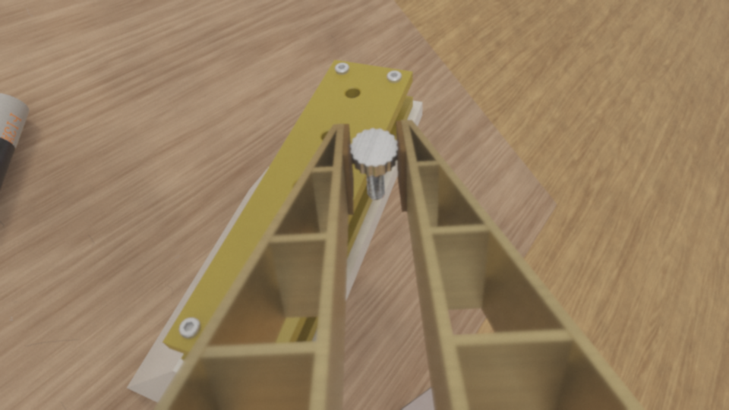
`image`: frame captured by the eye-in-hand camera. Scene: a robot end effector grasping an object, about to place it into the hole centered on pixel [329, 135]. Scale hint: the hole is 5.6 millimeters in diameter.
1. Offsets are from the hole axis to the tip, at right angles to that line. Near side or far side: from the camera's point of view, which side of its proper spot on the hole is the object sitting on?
Near side
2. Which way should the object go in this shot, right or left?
It should go left.
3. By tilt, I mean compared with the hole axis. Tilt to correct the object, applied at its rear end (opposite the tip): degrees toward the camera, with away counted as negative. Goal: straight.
-6°
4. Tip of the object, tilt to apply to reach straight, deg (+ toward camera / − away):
6°
